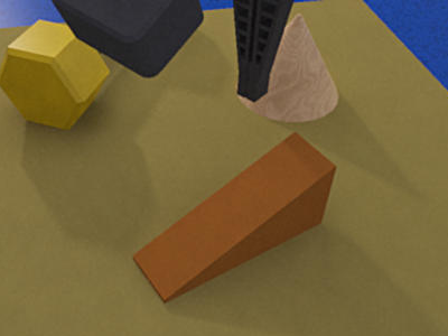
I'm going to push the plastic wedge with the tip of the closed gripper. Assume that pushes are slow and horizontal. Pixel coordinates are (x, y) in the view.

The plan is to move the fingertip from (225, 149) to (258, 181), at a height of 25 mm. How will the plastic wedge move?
It slides, and turns clockwise by about 10° (seen from above).
